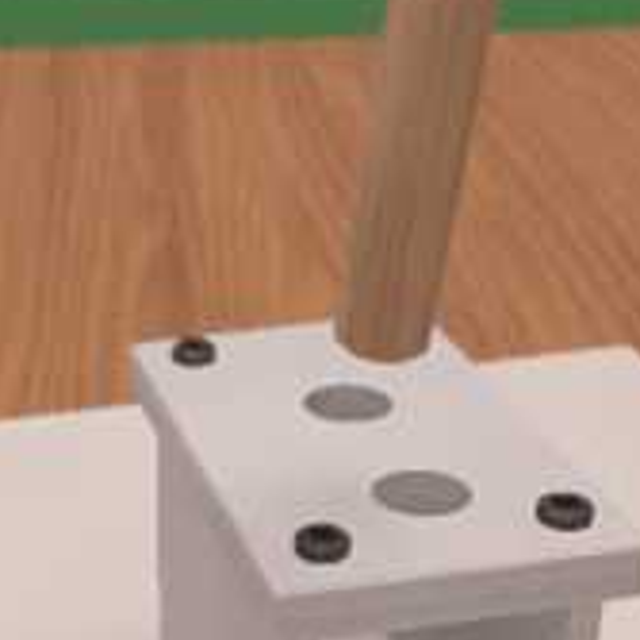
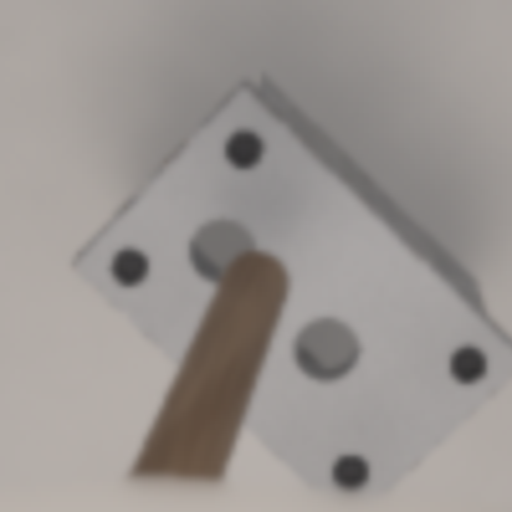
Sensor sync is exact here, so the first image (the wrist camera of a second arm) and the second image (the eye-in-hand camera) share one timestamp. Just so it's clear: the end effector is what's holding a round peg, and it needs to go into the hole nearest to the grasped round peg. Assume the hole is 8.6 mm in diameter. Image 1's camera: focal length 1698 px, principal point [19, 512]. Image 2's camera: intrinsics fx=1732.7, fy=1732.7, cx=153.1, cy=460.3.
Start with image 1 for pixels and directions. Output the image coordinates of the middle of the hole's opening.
[421, 492]
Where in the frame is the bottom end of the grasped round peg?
[379, 348]
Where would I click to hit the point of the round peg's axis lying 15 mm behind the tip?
[411, 175]
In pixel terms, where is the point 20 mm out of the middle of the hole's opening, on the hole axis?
[437, 272]
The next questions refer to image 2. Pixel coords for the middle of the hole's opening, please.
[222, 251]
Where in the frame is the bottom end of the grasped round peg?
[257, 280]
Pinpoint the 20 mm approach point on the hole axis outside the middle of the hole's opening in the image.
[213, 295]
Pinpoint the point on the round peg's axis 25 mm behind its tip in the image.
[226, 356]
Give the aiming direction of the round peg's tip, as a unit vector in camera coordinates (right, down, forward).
[0.19, -0.42, 0.89]
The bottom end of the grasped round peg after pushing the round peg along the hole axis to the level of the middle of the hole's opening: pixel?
[260, 255]
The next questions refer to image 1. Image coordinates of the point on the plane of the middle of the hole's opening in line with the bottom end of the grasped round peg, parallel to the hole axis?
[371, 477]
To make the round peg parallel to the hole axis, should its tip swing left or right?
Right
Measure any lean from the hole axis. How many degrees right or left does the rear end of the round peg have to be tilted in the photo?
6° left.
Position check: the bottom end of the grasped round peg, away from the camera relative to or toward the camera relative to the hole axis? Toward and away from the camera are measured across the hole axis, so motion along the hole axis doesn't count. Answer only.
Away
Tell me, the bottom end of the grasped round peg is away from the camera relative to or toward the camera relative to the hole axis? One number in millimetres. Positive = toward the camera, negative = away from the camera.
-2.3
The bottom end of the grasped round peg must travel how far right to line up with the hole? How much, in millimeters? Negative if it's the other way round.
4.3
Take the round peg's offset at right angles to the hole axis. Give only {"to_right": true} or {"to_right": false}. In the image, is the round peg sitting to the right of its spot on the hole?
{"to_right": false}
